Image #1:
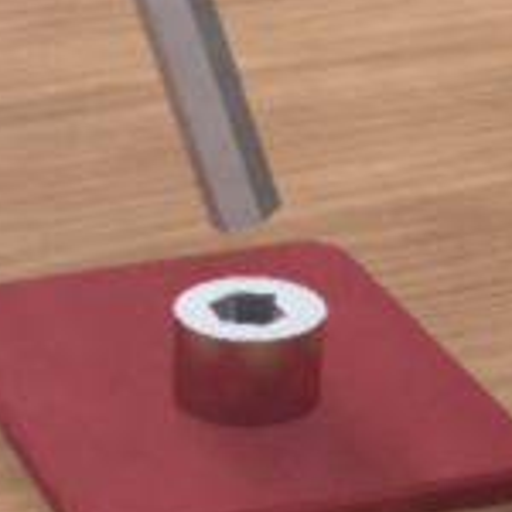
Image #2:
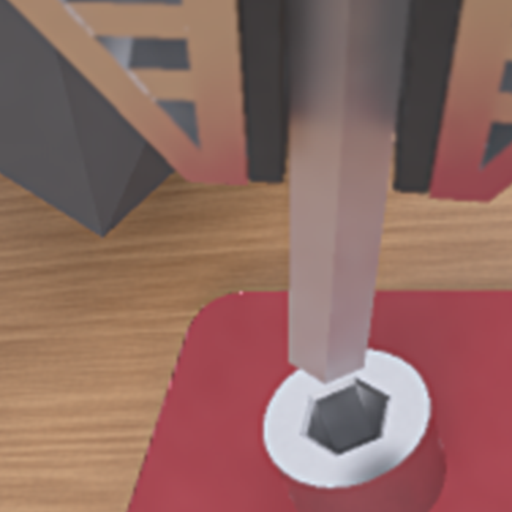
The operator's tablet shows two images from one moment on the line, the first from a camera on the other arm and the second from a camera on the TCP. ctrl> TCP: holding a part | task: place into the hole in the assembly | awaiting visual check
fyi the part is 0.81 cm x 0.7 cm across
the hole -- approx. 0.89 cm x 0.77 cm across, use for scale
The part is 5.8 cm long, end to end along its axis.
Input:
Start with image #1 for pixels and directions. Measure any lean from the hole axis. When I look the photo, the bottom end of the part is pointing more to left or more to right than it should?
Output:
right
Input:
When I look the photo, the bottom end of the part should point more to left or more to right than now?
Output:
left
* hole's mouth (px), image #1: (249, 308)
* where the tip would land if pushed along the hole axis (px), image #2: (352, 415)
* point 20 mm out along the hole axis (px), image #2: (294, 281)
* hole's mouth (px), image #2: (345, 415)
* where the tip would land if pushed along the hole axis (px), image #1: (243, 309)
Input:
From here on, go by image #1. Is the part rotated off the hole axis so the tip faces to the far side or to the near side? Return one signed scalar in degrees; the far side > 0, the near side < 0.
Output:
-4
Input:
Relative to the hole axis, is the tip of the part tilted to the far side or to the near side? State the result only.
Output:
near side
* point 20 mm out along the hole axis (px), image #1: (258, 137)
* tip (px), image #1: (248, 220)
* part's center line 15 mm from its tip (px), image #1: (205, 93)
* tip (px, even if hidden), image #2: (327, 347)
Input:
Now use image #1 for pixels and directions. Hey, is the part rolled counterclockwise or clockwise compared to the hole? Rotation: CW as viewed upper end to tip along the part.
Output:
counterclockwise
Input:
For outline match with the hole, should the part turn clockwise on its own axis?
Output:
yes
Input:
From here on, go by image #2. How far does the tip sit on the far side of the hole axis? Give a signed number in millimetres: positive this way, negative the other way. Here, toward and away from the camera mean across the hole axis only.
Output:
-0.3
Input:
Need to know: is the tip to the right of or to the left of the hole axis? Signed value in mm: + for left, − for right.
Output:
-0.7
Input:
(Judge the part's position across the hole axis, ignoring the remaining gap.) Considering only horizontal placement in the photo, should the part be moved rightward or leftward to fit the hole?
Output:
It should be moved leftward.
